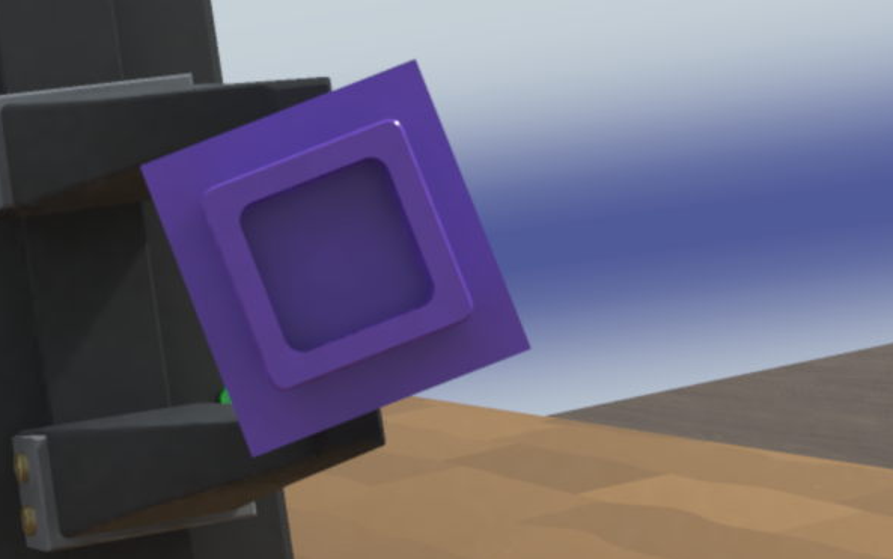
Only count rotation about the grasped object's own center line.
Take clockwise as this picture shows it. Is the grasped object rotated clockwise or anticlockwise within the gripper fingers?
anticlockwise
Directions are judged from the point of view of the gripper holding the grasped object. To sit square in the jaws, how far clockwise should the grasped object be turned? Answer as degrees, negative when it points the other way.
-13
